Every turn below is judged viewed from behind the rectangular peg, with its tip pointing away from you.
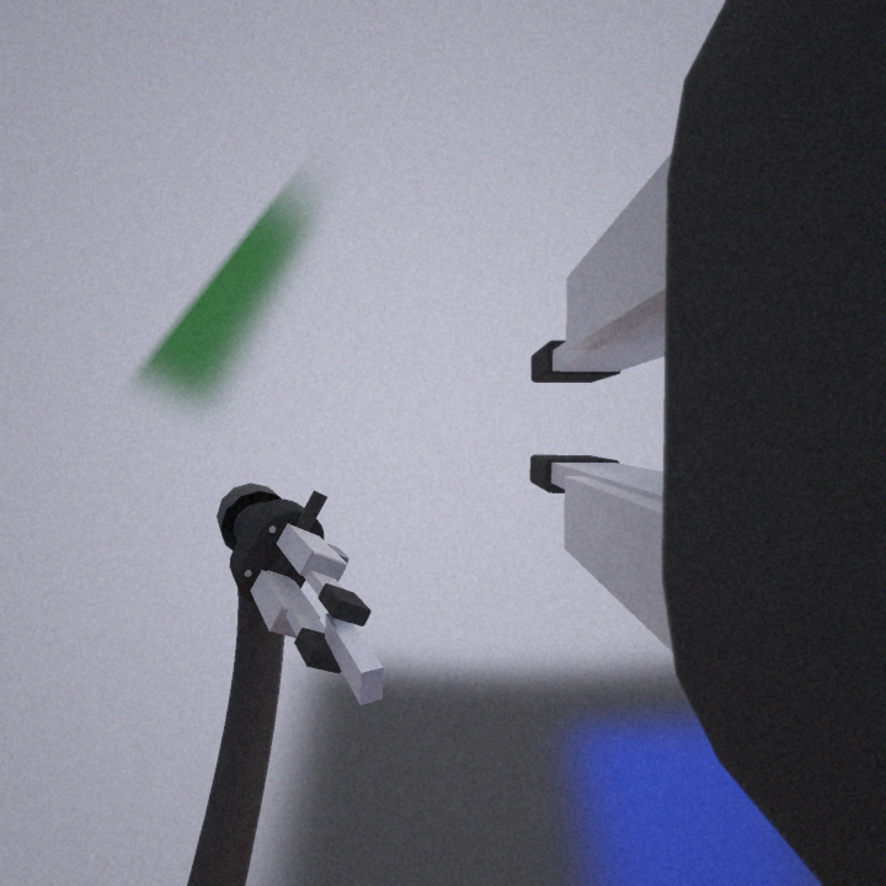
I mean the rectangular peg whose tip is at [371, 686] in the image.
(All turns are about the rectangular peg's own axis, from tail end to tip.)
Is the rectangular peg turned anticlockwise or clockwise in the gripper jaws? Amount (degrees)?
Clockwise, 28°
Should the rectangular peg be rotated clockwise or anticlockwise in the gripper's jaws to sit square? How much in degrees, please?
Anticlockwise, 28°
